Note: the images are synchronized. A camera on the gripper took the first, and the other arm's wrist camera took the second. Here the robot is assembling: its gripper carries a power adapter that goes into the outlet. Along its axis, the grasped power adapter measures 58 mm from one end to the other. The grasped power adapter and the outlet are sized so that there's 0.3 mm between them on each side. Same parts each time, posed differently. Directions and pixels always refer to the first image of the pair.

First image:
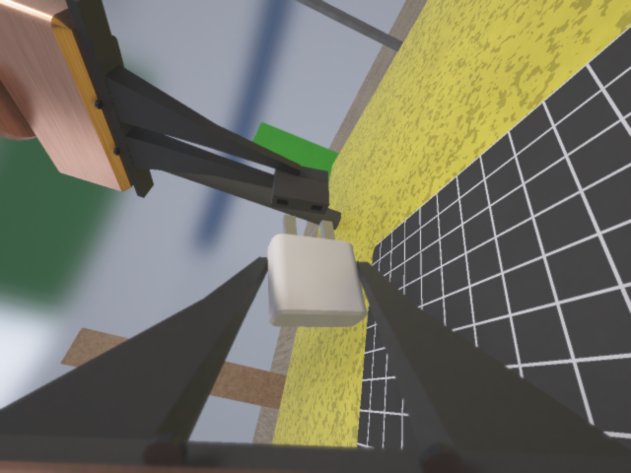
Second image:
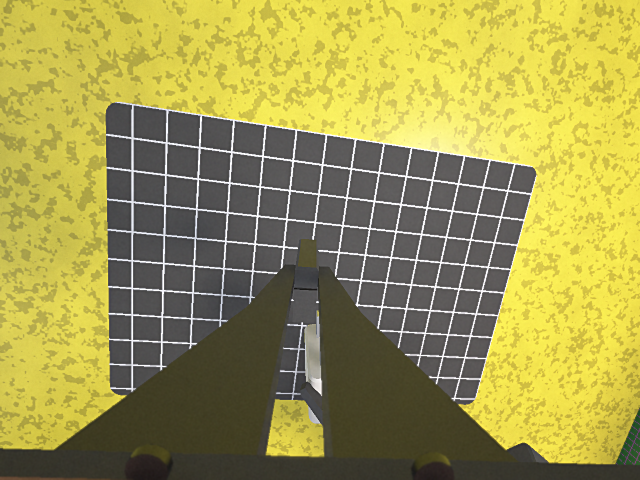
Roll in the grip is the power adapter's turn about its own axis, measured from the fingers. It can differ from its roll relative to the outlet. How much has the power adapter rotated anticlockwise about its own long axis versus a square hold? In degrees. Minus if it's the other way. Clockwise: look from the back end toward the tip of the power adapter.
-19

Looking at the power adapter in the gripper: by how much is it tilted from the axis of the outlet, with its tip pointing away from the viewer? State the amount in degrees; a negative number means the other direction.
2

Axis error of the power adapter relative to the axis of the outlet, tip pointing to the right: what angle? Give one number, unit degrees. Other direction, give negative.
-6
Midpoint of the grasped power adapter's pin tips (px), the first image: (307, 219)
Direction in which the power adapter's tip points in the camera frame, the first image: [-0.12, -0.80, 0.58]

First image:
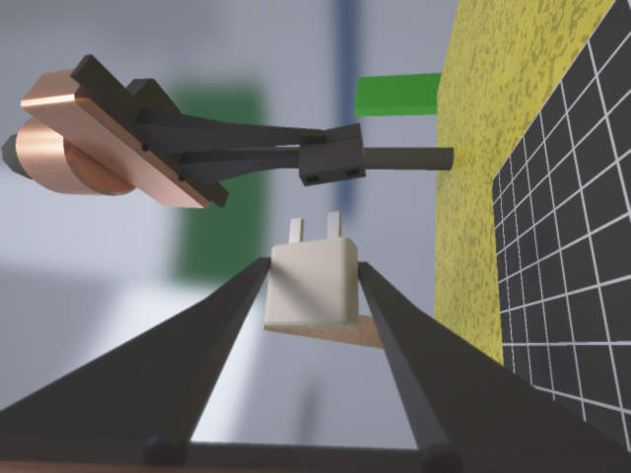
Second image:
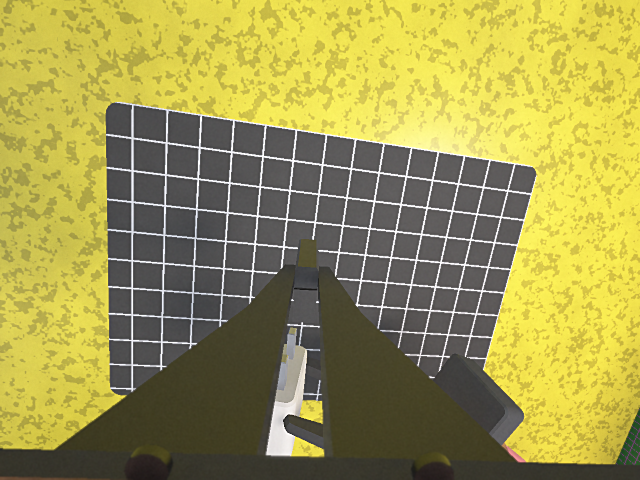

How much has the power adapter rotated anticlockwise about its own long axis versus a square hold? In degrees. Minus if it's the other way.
24

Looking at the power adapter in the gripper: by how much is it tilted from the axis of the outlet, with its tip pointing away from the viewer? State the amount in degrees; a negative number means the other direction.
-2

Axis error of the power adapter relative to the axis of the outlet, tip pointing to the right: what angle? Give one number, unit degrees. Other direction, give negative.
2
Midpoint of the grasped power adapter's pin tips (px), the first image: (315, 215)
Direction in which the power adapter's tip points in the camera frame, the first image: [0.04, -0.91, 0.41]

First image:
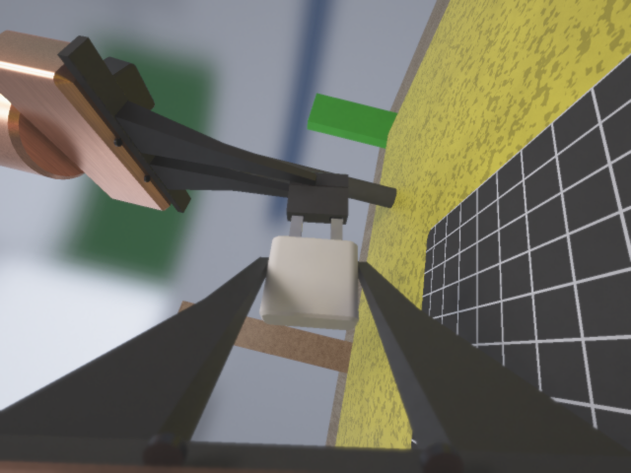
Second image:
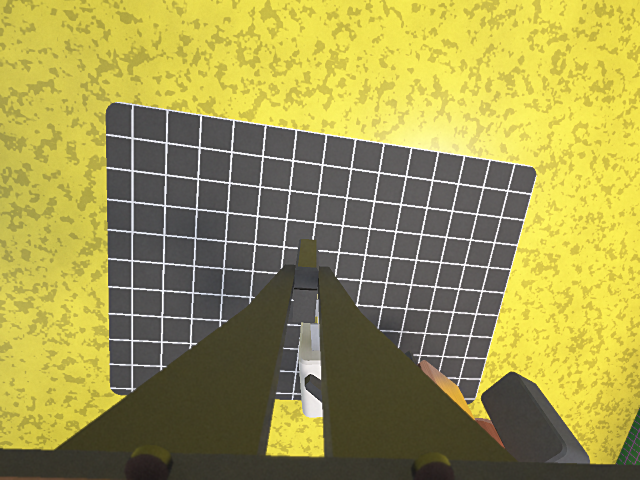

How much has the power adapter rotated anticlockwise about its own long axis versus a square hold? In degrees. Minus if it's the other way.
0

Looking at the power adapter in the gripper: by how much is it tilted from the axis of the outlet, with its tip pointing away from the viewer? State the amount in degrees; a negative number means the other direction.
6

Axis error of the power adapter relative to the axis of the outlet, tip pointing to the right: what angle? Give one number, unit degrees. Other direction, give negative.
1
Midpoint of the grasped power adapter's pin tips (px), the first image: (317, 218)
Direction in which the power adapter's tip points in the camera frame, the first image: [0.06, -0.83, 0.56]

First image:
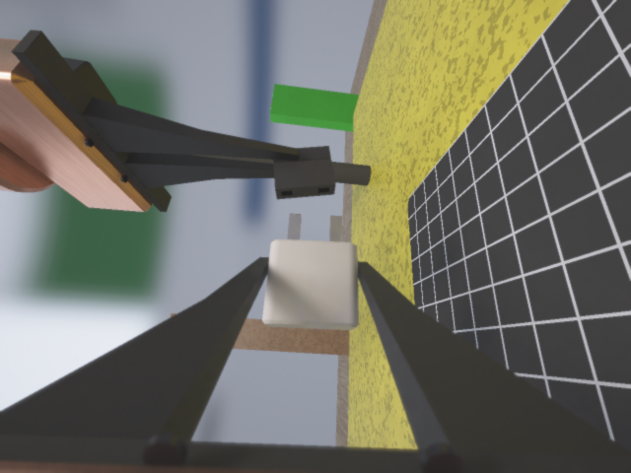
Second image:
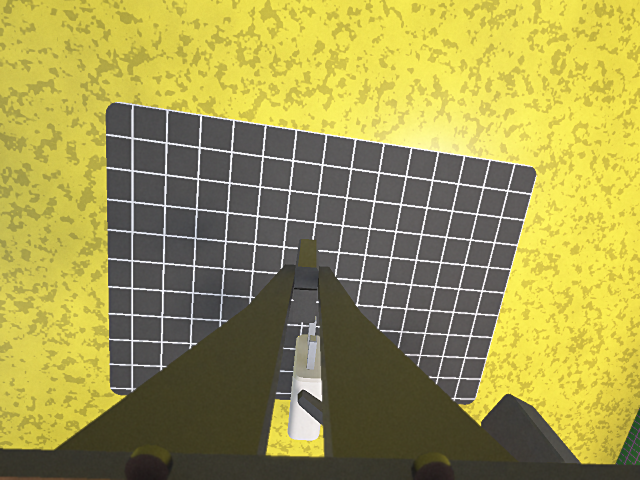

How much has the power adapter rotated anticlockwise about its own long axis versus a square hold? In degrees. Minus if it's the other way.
0

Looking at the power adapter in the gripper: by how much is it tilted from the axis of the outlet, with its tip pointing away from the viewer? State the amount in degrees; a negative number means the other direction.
-1

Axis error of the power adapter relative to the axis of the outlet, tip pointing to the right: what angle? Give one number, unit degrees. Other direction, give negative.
9
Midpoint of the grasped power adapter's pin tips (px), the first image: (315, 215)
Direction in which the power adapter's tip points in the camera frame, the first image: [0.04, -0.91, 0.41]

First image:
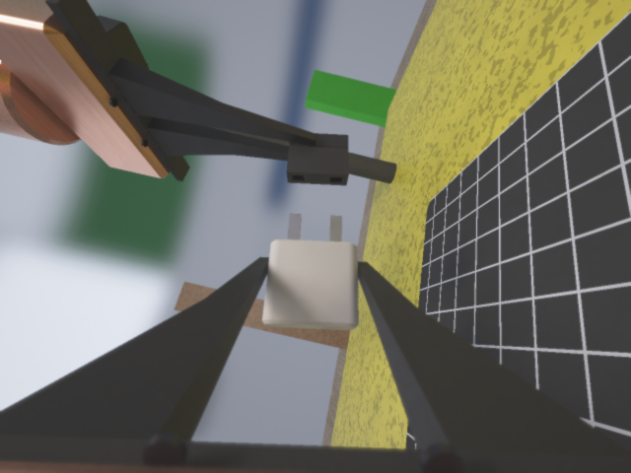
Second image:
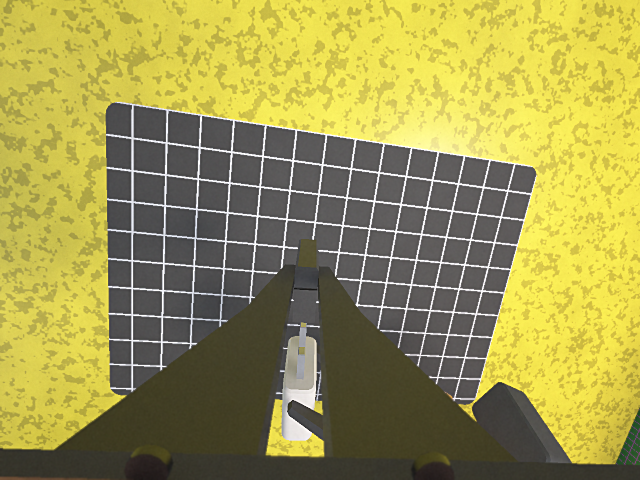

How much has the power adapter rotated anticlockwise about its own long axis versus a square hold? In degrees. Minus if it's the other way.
0

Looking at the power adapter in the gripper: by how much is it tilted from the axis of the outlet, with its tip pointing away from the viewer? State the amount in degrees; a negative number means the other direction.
0

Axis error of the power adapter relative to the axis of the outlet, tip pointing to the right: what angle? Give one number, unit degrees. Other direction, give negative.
0
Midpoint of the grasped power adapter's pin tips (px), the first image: (315, 215)
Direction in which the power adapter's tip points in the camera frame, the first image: [0.04, -0.91, 0.41]

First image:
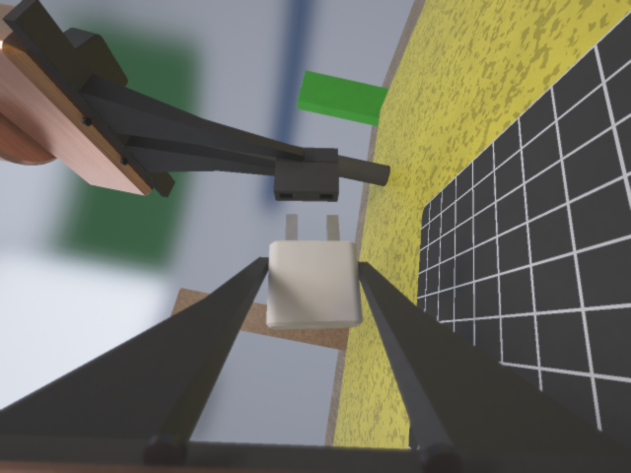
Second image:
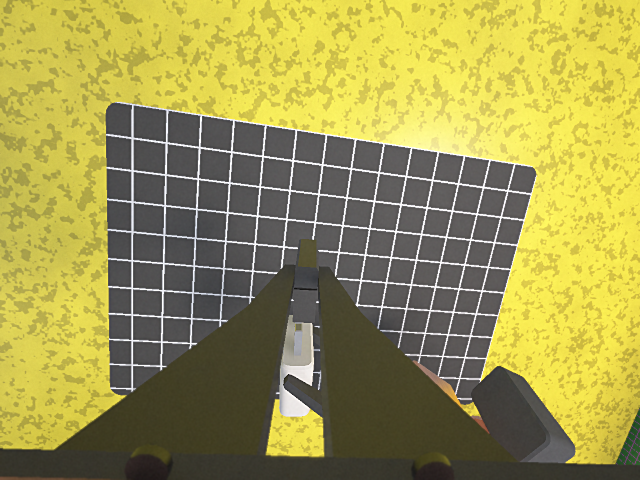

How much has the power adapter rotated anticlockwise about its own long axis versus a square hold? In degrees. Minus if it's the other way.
-3

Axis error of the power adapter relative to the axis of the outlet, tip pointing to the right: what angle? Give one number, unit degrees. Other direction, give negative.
-2
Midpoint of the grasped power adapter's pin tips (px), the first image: (312, 215)
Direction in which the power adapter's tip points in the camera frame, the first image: [-0.03, -0.91, 0.41]
